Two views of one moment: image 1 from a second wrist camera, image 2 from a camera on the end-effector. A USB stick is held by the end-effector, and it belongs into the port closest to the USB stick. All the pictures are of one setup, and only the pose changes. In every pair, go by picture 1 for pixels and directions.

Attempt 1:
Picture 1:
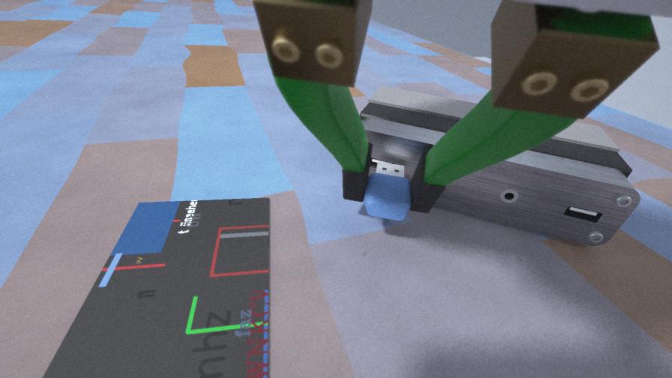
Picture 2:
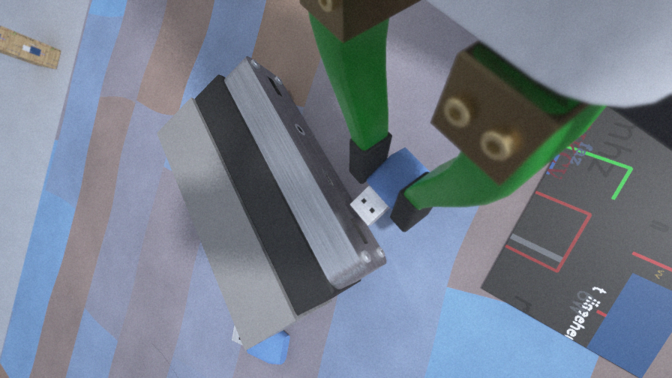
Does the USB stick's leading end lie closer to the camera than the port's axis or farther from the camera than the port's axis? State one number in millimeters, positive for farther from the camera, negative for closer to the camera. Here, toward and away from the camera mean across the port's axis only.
-3.3
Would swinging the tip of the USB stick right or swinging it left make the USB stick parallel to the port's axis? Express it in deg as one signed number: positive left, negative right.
-9
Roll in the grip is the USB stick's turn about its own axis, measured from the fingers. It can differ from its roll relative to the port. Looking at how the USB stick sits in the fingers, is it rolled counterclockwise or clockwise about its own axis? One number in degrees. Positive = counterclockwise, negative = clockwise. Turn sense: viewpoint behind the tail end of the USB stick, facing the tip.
0
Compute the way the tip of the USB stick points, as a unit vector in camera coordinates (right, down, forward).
[0.17, -0.57, 0.81]

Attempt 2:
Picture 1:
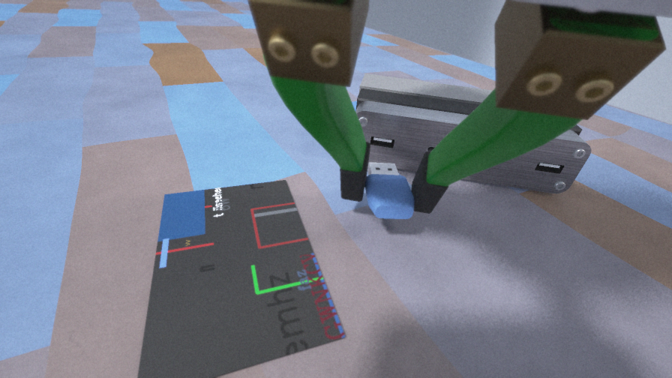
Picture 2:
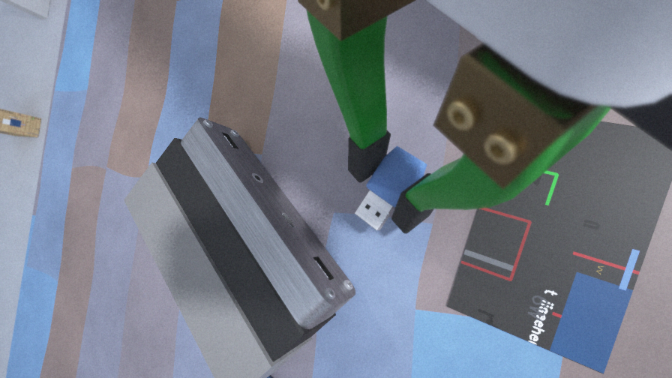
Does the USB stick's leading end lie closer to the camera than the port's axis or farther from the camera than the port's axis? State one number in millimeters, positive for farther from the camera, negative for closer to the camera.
-1.8
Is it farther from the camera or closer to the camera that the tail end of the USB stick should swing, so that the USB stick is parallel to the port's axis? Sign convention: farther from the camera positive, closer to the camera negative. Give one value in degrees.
0
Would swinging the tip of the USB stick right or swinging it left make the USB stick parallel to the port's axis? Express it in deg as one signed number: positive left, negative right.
-12
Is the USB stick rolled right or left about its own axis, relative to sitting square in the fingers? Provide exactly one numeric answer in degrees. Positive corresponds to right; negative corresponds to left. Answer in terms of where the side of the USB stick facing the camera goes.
0
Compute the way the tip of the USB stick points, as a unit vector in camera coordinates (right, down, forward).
[-0.05, -0.58, 0.81]

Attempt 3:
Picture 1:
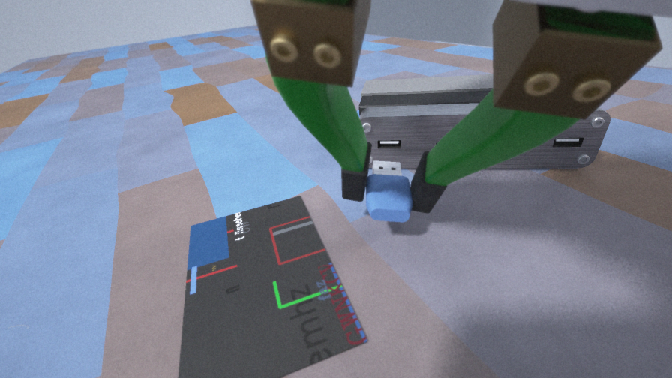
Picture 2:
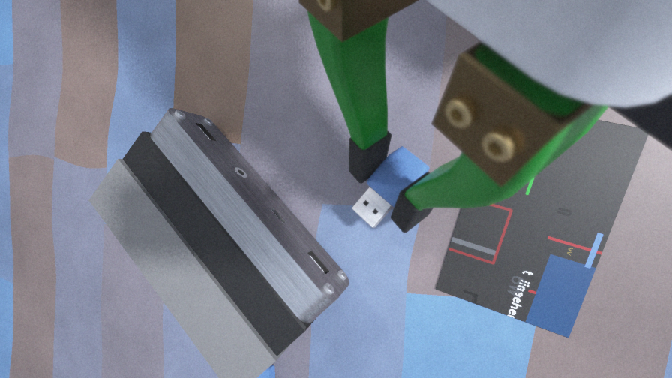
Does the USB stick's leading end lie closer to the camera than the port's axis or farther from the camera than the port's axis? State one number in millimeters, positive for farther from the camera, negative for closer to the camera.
-4.2
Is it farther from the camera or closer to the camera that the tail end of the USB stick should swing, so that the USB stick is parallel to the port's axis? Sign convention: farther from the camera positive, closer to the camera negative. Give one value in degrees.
-5
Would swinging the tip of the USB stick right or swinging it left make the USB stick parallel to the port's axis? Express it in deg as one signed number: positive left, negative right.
-6
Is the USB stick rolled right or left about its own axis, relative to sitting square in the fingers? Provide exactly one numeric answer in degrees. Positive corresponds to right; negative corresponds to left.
-2
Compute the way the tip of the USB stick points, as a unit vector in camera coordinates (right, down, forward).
[0.06, -0.64, 0.77]

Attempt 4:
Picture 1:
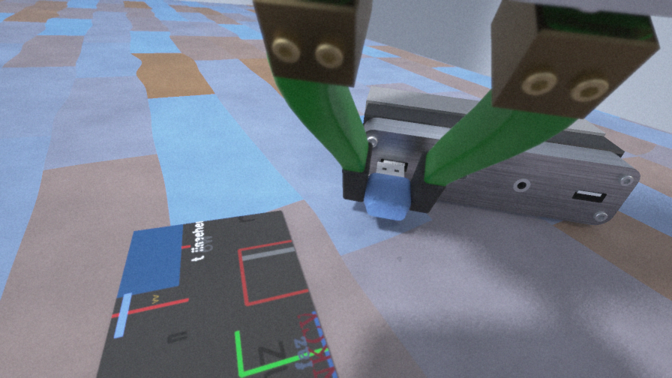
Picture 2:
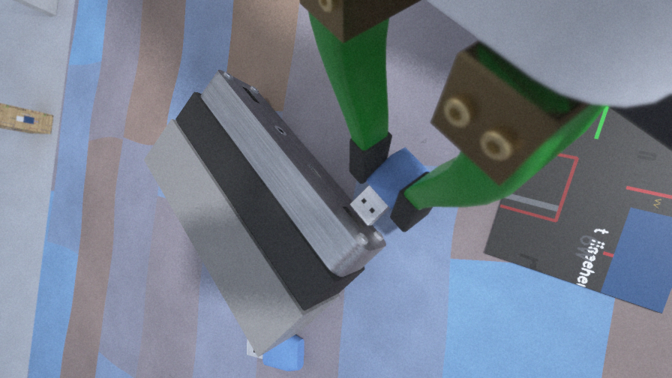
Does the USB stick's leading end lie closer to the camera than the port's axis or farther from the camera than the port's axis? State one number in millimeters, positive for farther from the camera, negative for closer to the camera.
-0.2
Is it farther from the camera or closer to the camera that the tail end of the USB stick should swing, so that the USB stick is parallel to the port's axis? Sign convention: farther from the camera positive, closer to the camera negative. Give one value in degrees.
-2
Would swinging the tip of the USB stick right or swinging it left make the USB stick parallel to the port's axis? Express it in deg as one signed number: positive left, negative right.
0
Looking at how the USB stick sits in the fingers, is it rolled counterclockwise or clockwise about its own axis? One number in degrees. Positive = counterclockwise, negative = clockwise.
0
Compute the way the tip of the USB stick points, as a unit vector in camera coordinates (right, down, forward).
[0.17, -0.57, 0.81]
